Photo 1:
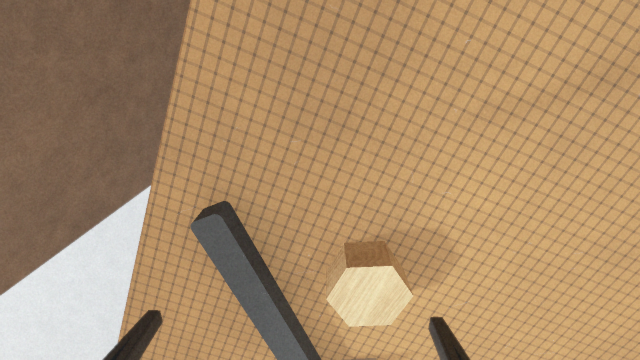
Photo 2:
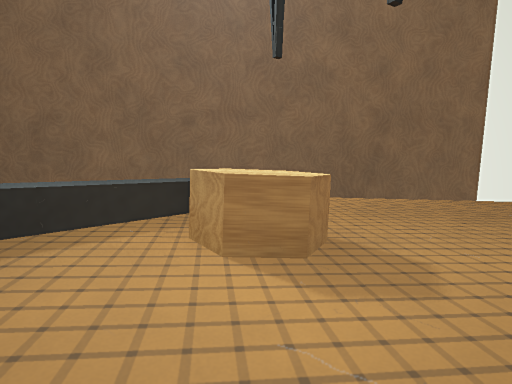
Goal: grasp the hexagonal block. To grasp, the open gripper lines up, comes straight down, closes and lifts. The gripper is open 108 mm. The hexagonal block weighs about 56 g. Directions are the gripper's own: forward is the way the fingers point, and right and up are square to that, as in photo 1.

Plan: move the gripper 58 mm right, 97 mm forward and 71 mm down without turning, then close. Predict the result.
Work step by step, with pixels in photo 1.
Open fingertips: [312, 289] and [450, 292]
Their height above the table: 25 mm
Way in: clear.
The fingers overlap it by 7 mm from their tips.
Width at the pads: 65 mm
Once gripped, the pads press on it about 10° from head-on.
Weight: about 56 g
Center of mass: [366, 283], 1 mm horizontally from the middle of where it's gripped
The pads can hold that.
Answer: It's held firmly, and lifts cleanly.

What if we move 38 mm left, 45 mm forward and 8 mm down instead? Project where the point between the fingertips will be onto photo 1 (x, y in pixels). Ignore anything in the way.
[233, 263]

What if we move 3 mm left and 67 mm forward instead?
[299, 230]
